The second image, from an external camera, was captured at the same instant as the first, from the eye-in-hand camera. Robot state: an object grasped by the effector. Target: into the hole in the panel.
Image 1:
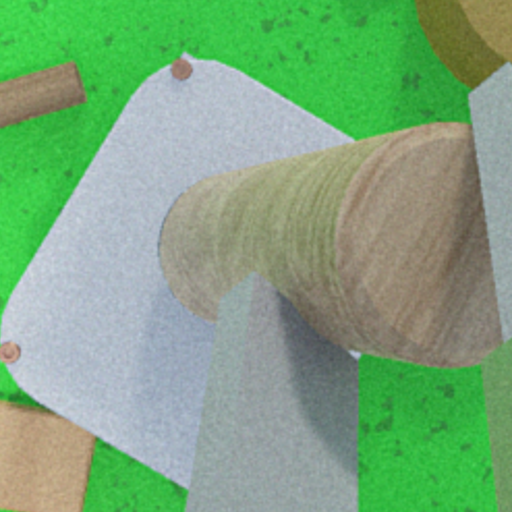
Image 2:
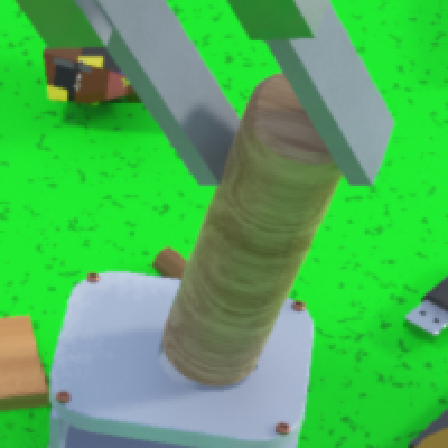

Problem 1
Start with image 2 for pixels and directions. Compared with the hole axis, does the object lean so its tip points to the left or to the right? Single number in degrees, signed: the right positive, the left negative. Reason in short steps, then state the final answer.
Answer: Tip at [209, 347]
50 mm back along its center line: [249, 249]
If it were straight, that would be at [224, 216]
The difference has a component of 28.8 px to the right
At about 3.65 px/mm, that's 28.8 / 3.65 = 7.9 mm
Its rear end leans asin(7.9 / 50) = 9° that way, so its tip points to the left
Answer: -9
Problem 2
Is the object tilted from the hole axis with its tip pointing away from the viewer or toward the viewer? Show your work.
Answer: If it were straight, the object would be seen about 47° from end-on
It's seen about 35° from end-on
Its rear end leans 47 - 35 = 12° toward the viewer, so its tip points away from the viewer
Answer: away
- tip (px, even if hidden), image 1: [234, 249]
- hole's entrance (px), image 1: [234, 248]
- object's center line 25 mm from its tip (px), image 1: [268, 248]
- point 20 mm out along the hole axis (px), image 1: [231, 252]
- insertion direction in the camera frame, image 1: [-0.07, 0.02, 1.00]
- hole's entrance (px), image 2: [208, 355]
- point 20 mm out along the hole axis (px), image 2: [213, 305]
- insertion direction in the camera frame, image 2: [-0.04, 0.72, 0.70]
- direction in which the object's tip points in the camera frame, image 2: [-0.17, 0.52, 0.83]
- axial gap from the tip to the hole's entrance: 3.5 mm
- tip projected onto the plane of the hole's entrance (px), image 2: [208, 355]
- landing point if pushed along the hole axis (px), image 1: [234, 248]
